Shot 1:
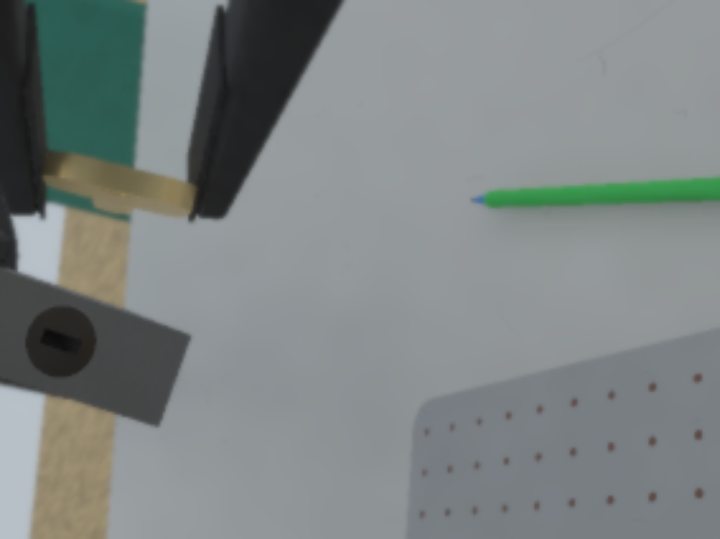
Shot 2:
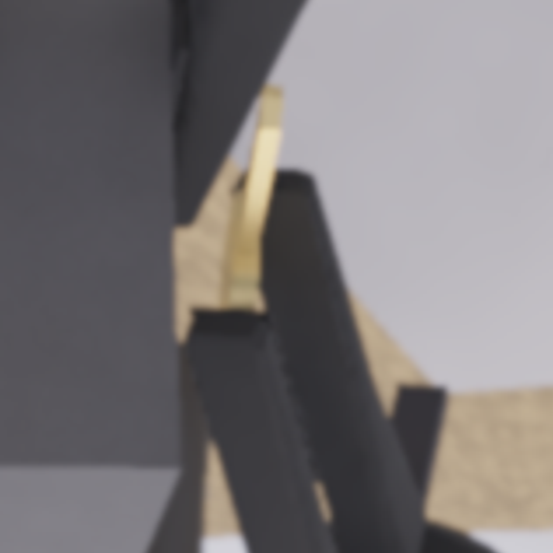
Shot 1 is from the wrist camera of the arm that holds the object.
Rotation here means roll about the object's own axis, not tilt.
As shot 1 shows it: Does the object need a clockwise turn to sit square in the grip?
no
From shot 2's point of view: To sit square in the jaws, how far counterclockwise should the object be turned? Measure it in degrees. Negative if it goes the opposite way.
-13
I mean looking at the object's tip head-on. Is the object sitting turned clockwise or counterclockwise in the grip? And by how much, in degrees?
counterclockwise, 13°
